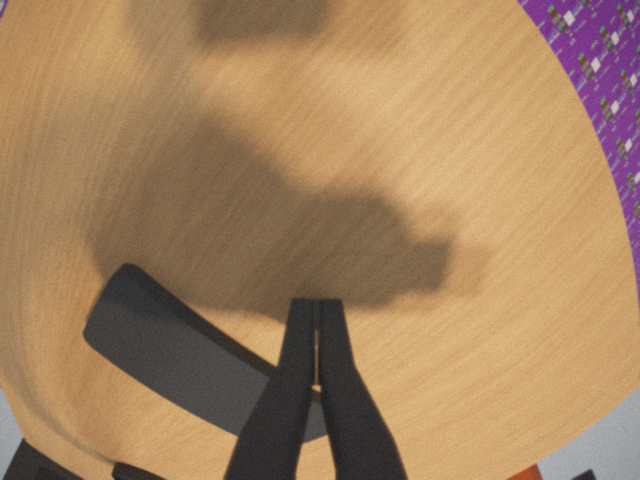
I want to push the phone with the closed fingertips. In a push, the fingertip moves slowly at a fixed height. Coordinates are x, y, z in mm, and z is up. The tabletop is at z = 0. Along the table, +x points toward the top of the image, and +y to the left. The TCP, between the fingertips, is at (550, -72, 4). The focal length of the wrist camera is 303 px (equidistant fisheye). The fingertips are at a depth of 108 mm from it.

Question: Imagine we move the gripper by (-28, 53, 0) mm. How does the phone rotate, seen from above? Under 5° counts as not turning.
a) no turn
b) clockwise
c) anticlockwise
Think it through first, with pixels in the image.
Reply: The push goes from (316, 320) to (198, 361).
In the image, it goes mostly left.
The center of mass is at (214, 386).
The push's line passes above the center of mass.
Pushing left, above the center of mass, turns it counterclockwise.
Answer: c

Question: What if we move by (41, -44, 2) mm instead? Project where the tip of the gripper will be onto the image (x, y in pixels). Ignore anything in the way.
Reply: (457, 220)

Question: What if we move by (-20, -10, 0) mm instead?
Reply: (342, 354)

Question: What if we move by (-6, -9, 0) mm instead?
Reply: (340, 332)
